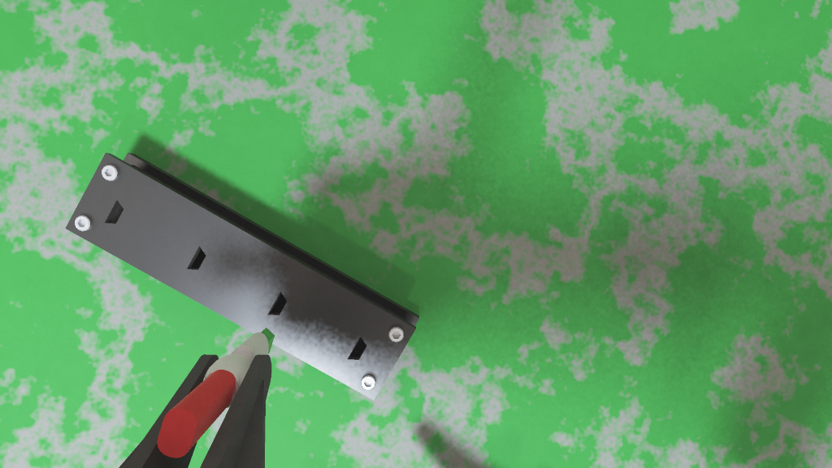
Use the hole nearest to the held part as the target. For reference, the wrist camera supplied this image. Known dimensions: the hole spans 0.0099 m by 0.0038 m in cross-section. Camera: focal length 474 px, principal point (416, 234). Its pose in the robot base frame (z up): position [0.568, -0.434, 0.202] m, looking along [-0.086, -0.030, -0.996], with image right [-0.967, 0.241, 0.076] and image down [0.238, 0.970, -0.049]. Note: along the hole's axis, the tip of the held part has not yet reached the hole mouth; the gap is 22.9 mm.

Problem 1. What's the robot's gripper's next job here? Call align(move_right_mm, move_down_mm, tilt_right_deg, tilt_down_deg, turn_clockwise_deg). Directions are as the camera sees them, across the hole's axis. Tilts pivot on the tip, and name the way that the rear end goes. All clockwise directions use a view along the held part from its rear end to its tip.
align(-2.5, -7.2, -1, 0, 12)
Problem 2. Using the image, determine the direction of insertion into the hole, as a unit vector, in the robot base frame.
[-0.09, -0.10, -0.99]
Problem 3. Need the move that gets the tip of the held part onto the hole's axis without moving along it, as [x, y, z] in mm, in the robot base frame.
[0.8, -7.6, 0.7]
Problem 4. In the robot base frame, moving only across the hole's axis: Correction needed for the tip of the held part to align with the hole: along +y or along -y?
-y
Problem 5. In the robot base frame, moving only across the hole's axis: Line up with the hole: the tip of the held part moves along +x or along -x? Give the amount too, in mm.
1 mm +x
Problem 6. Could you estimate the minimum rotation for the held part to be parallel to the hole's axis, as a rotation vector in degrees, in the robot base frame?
[0, 1, 0]
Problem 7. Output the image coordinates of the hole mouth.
(278, 305)
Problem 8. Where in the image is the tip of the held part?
(267, 341)
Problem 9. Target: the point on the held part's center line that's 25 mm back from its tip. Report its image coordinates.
(242, 367)
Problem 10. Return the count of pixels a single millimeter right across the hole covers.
2.6
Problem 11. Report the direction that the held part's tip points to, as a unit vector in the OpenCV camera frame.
[-0.03, -0.06, 1.00]
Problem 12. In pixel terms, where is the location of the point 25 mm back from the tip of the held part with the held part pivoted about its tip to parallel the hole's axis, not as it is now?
(240, 368)
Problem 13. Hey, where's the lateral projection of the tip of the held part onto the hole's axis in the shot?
(259, 320)
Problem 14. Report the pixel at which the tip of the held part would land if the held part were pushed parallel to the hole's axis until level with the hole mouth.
(285, 324)
